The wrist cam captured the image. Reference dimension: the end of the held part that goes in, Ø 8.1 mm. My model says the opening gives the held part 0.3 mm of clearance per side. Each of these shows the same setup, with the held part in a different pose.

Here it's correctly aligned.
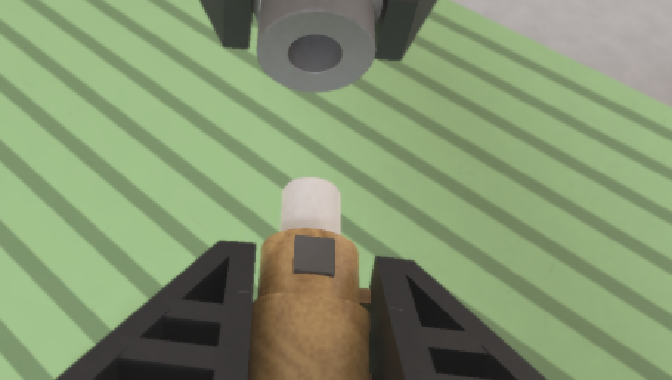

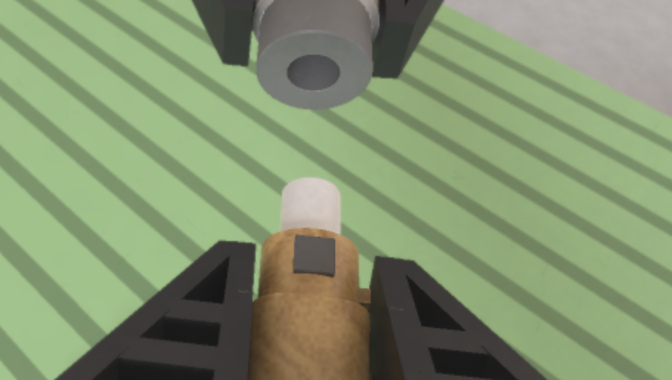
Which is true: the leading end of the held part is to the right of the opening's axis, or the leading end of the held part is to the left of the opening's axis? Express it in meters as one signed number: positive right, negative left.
0.0002
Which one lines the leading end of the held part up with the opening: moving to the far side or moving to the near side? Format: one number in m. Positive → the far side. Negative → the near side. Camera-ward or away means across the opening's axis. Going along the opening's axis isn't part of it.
0.0035
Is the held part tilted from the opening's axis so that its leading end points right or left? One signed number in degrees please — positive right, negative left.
0
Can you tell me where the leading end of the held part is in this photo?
[311, 193]

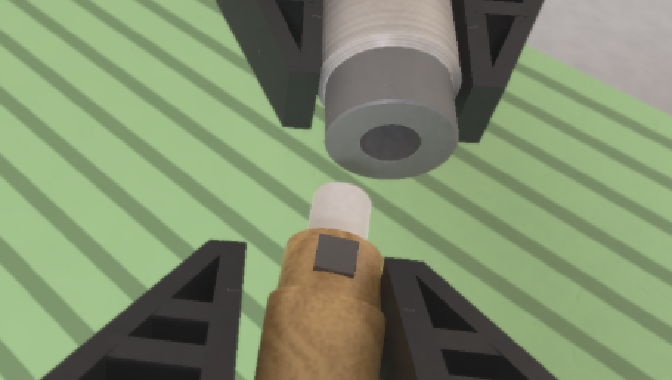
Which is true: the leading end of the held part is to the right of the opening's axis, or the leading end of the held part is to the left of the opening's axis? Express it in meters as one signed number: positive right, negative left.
-0.0070
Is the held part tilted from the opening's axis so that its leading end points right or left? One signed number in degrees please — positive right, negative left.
7
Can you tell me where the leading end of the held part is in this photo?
[342, 199]

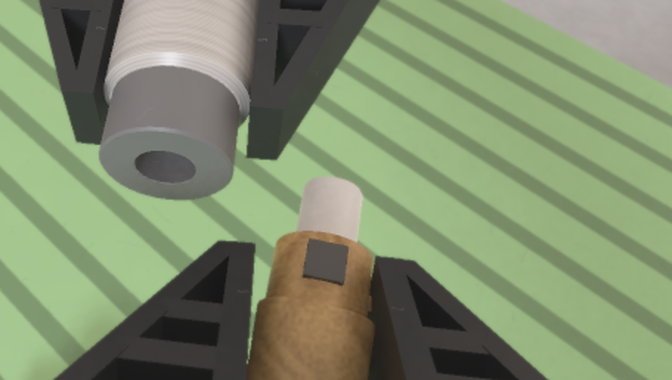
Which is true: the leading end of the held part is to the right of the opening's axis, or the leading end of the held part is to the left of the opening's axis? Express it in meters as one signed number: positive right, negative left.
0.0237
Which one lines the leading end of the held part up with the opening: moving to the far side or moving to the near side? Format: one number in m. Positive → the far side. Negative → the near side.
-0.0009
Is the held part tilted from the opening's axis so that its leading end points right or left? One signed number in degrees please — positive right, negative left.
7
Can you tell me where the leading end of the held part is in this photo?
[333, 191]

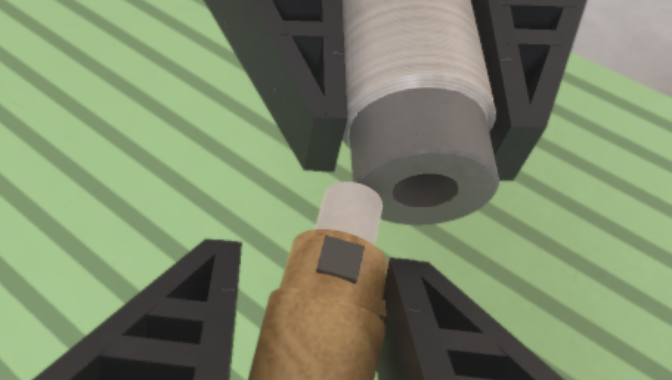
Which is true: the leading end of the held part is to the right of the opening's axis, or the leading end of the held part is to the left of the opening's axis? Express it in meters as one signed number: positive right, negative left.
-0.0096
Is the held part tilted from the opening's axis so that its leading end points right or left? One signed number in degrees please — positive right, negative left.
14
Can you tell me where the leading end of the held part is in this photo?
[353, 198]

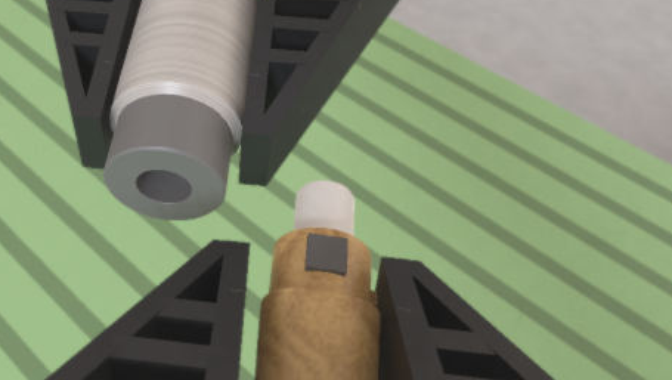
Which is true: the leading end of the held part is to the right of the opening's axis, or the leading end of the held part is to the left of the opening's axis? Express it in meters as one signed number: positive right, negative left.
0.0239
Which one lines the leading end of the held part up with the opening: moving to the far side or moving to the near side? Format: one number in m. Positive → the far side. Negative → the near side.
0.0071
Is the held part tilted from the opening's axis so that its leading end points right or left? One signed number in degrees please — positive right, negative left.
2
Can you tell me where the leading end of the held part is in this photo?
[325, 197]
